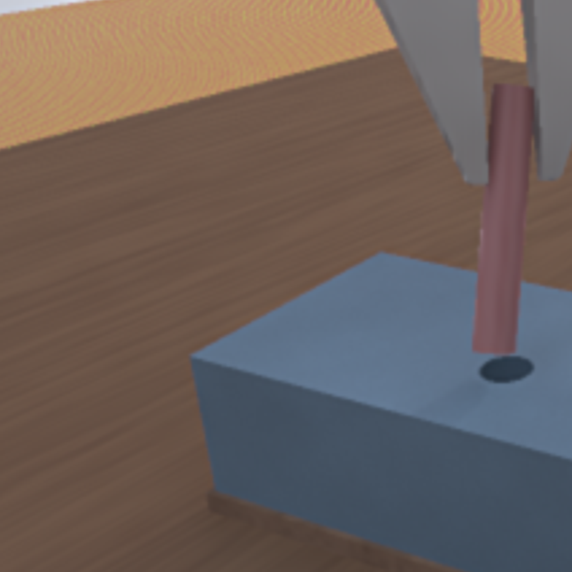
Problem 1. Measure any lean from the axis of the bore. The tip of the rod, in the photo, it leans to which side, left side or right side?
left

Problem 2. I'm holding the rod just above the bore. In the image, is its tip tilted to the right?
No

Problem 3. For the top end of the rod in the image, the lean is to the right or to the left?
right

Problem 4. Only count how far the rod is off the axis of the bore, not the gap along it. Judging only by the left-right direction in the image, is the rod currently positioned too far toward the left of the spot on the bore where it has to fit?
Yes

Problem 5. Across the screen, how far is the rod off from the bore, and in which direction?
2 mm to the left

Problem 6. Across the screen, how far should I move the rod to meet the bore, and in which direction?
2 mm to the right

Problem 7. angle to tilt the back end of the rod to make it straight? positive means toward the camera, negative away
+22°

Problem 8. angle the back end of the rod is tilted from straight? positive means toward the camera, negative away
-22°
